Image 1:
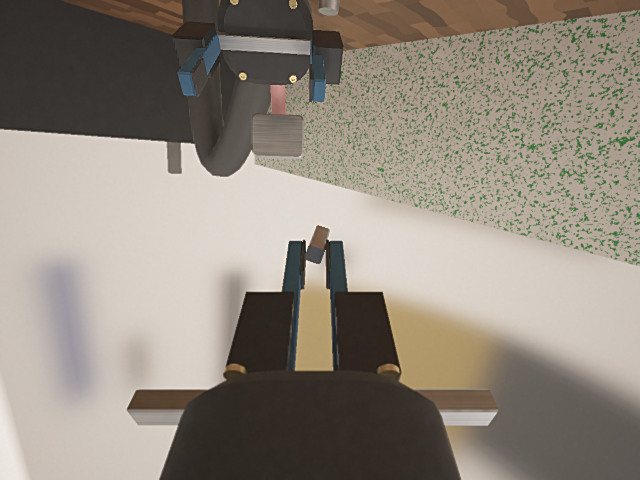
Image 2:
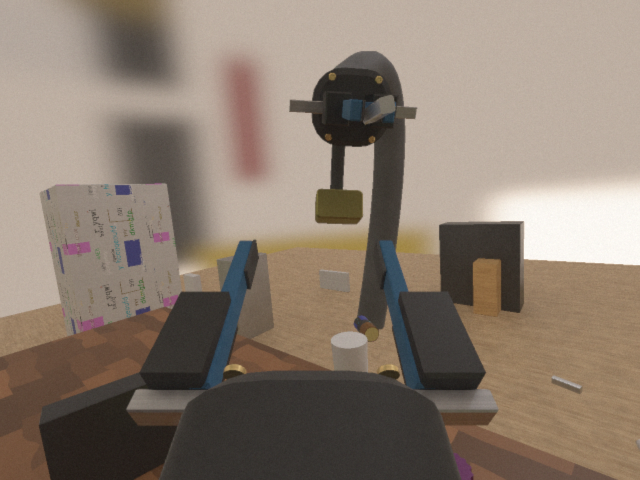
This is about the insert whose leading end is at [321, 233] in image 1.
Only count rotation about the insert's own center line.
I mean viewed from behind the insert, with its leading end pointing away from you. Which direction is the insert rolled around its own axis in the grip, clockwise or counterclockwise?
clockwise

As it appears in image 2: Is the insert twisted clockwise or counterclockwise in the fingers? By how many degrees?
counterclockwise, 17.6°

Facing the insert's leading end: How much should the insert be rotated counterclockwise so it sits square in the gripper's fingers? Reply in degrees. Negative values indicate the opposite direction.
-17.6
